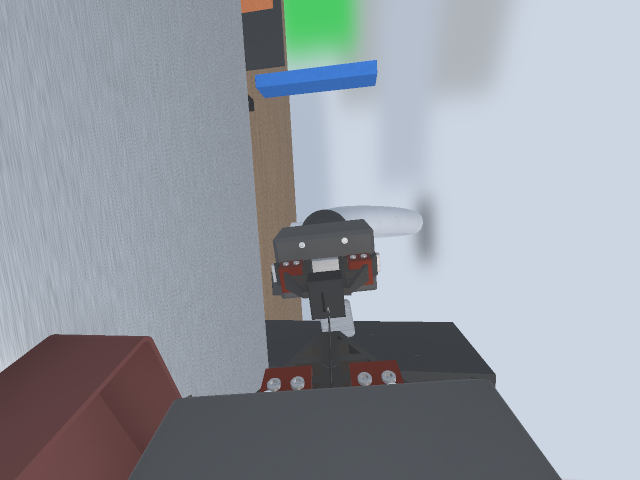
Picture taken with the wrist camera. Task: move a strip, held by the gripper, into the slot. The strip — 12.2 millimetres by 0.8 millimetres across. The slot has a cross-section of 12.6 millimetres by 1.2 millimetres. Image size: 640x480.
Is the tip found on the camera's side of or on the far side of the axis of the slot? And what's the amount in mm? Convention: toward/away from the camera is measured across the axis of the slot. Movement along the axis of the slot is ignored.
0.4 mm to the camera's side
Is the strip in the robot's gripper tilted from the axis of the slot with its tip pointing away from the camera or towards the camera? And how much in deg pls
3° away
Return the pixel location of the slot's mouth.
(323, 302)
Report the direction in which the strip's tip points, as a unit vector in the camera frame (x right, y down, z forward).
[0.02, -0.19, 0.98]
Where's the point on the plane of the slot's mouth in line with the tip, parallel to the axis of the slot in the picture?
(328, 301)
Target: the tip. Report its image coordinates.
(329, 317)
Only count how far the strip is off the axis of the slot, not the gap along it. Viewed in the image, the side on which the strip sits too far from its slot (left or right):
Right
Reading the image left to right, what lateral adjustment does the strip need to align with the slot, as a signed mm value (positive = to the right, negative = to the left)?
-3.1 mm
